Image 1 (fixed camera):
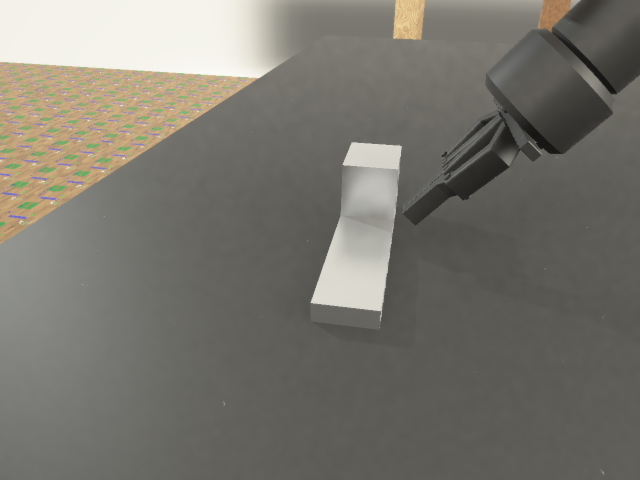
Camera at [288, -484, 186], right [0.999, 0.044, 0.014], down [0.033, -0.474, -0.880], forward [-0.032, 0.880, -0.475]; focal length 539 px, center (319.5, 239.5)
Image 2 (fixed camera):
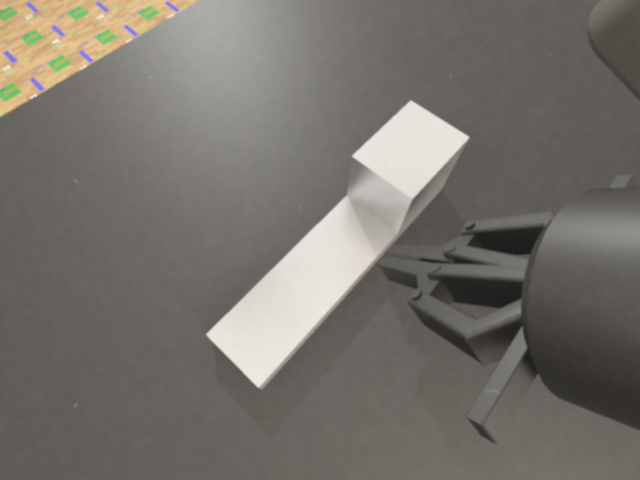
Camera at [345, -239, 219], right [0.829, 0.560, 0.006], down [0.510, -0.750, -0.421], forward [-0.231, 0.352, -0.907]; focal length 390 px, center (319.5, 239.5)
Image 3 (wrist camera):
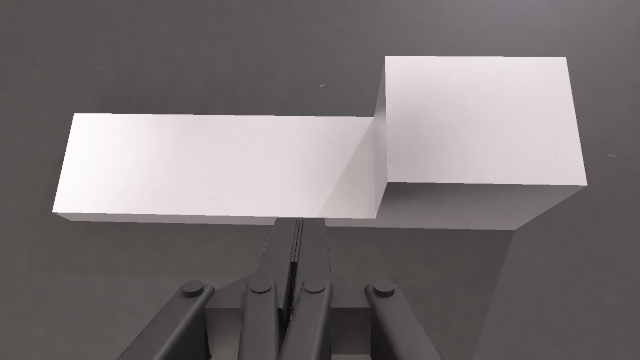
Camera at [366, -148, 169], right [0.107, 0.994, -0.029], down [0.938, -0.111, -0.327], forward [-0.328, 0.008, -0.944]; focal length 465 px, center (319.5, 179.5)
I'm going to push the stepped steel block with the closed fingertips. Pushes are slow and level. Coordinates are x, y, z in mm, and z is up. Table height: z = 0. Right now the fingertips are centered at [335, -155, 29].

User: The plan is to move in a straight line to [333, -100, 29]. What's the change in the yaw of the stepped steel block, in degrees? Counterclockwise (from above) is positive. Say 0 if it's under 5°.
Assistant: 0

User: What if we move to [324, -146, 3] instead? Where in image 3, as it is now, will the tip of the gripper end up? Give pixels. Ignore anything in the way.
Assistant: [327, 218]

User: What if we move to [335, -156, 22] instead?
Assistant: [299, 241]

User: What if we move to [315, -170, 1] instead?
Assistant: [261, 204]

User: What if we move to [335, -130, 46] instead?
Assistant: [386, 212]

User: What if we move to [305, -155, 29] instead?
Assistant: [292, 145]

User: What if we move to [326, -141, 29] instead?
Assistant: [343, 201]
